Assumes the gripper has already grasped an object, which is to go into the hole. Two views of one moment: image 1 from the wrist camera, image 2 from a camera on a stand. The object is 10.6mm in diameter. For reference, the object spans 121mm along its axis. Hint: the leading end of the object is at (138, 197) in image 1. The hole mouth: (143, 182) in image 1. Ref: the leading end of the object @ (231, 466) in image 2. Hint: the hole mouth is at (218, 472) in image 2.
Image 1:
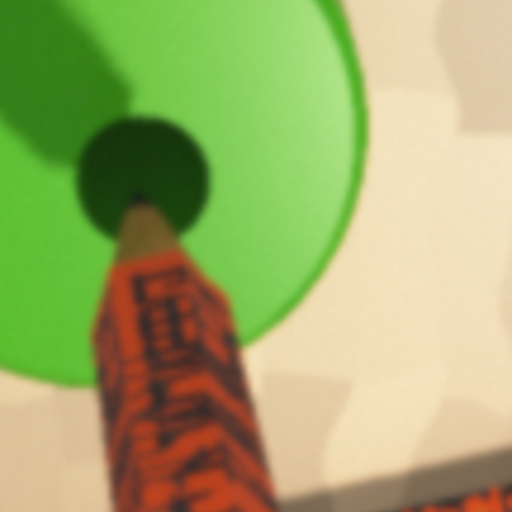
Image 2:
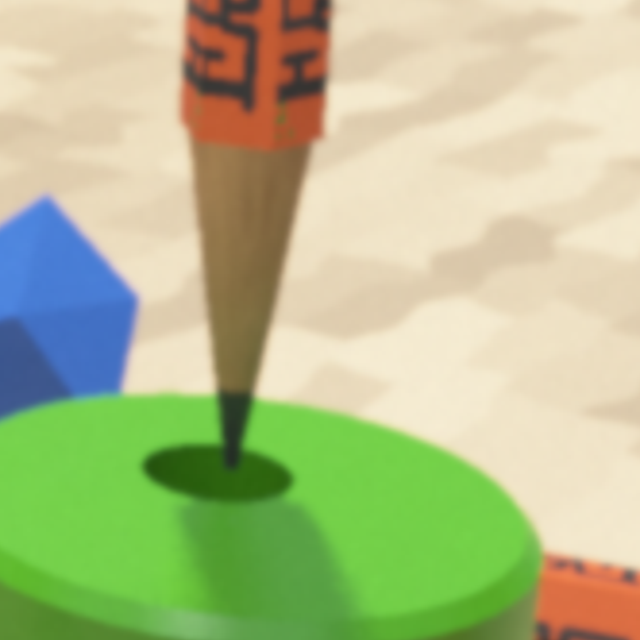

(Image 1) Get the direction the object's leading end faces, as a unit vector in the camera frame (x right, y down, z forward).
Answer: [-0.10, -0.55, 0.83]

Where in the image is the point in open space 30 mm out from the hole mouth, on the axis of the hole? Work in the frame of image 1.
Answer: (149, 325)

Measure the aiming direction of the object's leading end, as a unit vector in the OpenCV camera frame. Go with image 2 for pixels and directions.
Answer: [-0.06, 0.97, 0.24]

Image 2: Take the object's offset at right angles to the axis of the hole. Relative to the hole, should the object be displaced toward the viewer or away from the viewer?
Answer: Toward the viewer

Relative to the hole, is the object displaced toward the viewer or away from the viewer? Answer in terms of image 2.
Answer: Away from the viewer

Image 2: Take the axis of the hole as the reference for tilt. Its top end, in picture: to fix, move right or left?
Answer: right

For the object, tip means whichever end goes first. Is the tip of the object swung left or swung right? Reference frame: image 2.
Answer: It's swung right.

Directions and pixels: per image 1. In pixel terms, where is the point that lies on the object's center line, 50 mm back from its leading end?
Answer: (185, 458)

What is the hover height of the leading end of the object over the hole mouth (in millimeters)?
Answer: 0.2 mm

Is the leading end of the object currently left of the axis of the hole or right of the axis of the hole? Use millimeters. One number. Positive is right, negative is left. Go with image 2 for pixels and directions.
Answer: +0.9

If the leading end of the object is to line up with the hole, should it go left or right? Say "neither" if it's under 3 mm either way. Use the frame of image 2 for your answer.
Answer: neither

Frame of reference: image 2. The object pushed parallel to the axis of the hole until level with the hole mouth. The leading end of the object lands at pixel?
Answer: (231, 469)

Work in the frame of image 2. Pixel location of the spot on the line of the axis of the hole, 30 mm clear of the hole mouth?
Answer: (260, 72)

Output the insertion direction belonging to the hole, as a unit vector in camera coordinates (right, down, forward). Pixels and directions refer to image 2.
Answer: [-0.10, 0.96, 0.26]

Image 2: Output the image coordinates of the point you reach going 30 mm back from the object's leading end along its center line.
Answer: (255, 63)

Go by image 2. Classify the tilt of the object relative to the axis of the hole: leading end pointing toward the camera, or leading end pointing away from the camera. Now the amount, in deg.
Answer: Toward, 1°

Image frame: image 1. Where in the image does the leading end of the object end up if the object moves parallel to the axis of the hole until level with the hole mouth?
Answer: (138, 197)
